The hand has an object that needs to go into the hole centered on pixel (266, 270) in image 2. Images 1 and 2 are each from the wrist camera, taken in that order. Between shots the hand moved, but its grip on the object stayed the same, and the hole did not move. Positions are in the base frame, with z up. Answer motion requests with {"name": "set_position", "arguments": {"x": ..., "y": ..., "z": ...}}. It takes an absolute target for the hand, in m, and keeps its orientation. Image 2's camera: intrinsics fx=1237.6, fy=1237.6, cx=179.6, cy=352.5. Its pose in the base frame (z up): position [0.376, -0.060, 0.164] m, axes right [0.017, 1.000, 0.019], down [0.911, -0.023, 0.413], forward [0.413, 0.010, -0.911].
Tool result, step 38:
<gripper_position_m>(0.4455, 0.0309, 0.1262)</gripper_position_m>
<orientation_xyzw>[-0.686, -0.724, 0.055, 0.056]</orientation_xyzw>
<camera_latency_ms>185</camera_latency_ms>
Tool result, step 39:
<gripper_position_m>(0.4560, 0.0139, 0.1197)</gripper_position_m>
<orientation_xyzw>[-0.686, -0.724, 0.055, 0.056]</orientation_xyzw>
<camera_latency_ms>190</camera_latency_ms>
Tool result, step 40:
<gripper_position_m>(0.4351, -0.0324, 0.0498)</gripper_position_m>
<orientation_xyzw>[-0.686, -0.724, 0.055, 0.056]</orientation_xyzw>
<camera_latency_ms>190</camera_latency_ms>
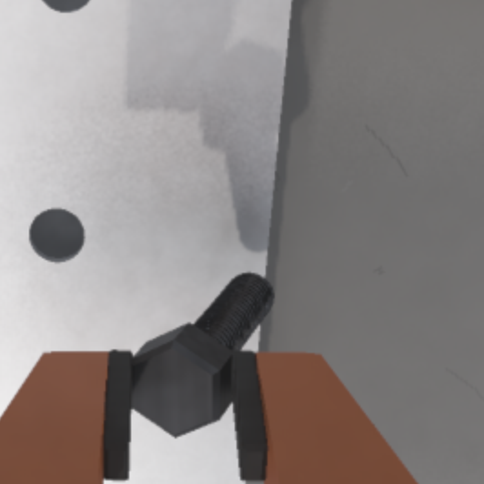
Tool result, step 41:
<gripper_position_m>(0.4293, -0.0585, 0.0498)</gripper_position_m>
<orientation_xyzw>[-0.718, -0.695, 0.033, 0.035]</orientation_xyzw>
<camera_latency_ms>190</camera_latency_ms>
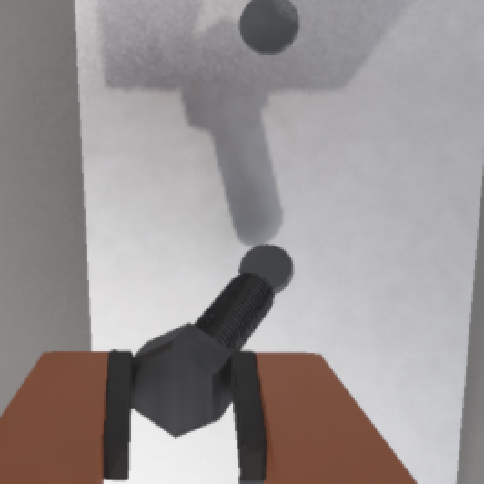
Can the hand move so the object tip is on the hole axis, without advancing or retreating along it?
{"name": "set_position", "arguments": {"x": 0.4294, "y": -0.0560, "z": 0.0498}}
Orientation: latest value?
[-0.718, -0.695, 0.033, 0.035]
